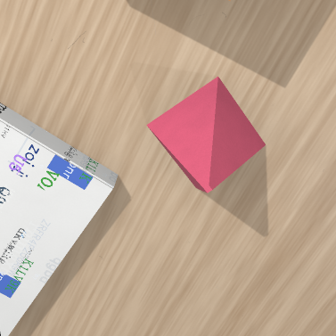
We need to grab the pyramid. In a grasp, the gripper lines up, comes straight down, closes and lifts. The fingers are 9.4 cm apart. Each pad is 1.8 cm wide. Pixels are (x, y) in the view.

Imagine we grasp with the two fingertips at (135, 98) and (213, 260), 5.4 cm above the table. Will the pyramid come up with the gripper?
No
